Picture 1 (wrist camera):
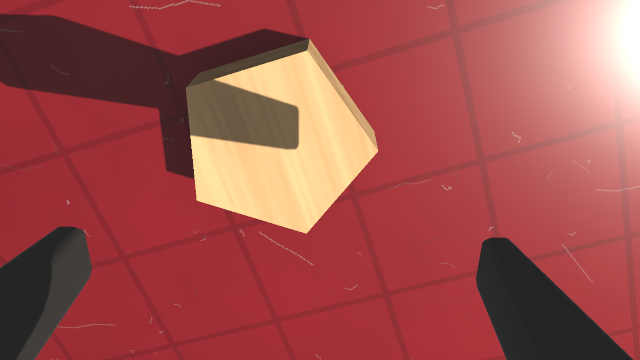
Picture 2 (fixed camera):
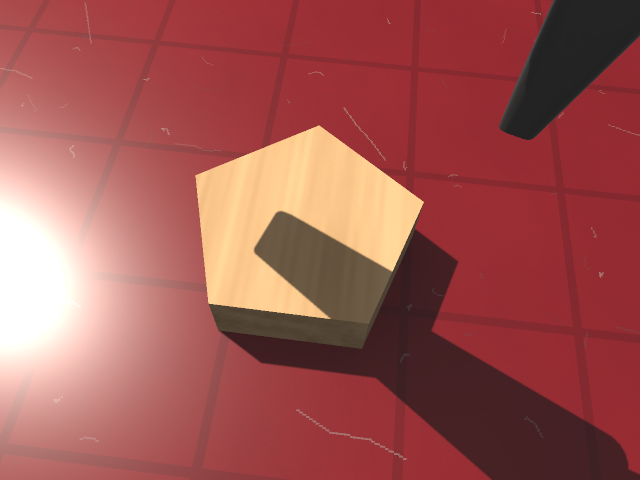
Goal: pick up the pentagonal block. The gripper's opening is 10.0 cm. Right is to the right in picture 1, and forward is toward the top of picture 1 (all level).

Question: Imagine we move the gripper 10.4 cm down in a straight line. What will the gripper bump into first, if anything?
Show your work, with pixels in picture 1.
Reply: Path of the gripper's tip: (283, 256) to (302, 119)
Height above the table: 8.8 cm to -1.7 cm
After 8.8 cm, a finger hits the table at (429, 151).
Answer: The table
